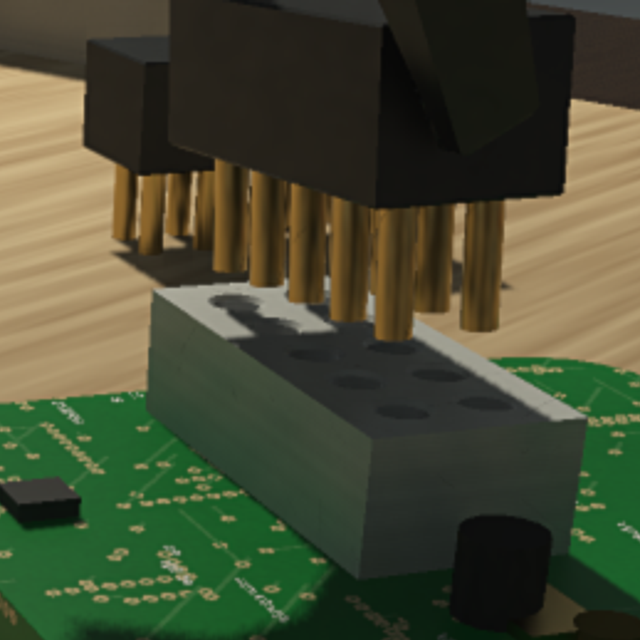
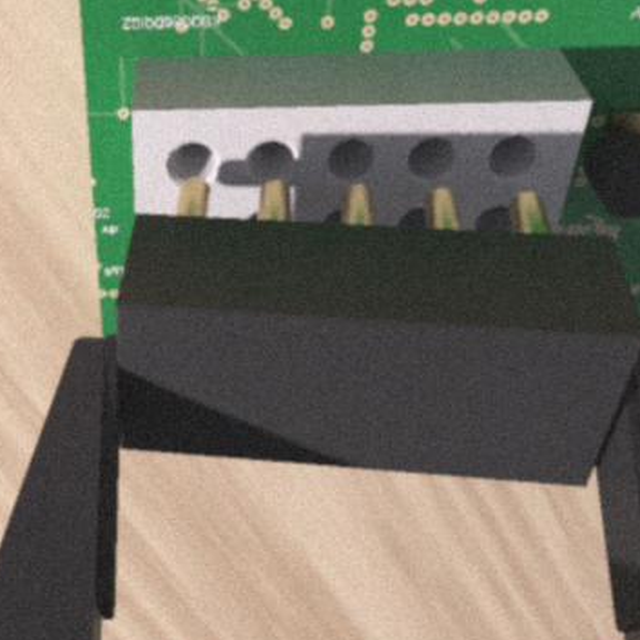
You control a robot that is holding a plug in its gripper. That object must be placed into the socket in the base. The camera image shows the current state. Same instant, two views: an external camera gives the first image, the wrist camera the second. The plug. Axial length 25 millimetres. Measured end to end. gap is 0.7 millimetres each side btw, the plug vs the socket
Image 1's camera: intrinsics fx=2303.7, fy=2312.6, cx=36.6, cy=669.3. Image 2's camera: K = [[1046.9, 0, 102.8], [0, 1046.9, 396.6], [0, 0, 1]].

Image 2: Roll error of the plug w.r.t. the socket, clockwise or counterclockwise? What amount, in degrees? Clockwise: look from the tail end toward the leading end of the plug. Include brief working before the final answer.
Across its leading end, its midline runs from [180, 223] to [531, 241]
Matched to the socket, that would run from [180, 225] to [532, 238]
So it's rolled about 1° clockwise
=> Clockwise, 1°

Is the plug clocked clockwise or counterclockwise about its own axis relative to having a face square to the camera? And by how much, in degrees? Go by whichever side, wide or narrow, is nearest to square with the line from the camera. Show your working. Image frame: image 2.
Across its leading end, its midline runs from [180, 223] to [531, 241]
Square to the camera, that would run from [181, 244] to [536, 218]
So it's rolled about 9° clockwise
=> Clockwise, 9°

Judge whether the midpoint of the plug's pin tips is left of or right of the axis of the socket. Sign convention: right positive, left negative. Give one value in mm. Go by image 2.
-0.3

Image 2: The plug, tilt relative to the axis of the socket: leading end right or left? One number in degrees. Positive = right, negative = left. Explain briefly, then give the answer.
Leading end at [352, 232]
20 mm back along its center line: [357, 360]
If it were straight, that would be at [379, 358]
The difference has a component of 22.1 px left
At about 11.79 px/mm, that's 22.1 / 11.79 = 1.9 mm
Its tail end leans asin(1.9 / 20) = 5° that way, so its leading end points right
=> 5

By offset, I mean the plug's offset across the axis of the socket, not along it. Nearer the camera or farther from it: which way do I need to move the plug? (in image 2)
Nearer the camera.

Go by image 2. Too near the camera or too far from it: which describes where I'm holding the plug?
Too far from it.
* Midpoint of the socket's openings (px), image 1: [354, 348]
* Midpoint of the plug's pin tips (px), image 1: [346, 297]
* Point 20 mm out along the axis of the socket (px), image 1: [375, 123]
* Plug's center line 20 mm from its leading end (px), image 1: [354, 63]
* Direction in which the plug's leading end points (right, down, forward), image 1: [0.01, 0.94, 0.35]
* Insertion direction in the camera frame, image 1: [-0.03, 0.90, 0.43]
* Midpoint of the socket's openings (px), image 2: [347, 196]
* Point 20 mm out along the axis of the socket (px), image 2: [373, 313]
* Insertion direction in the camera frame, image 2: [0.06, -0.67, 0.74]
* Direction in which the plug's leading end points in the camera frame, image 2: [0.15, -0.68, 0.72]
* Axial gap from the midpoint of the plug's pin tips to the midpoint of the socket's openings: 4.8 mm
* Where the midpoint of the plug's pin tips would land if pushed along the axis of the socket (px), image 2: [346, 206]
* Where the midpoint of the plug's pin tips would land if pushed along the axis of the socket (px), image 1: [341, 349]

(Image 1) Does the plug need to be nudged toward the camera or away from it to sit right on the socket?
Away from it

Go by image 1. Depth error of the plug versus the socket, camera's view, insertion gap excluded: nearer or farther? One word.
nearer
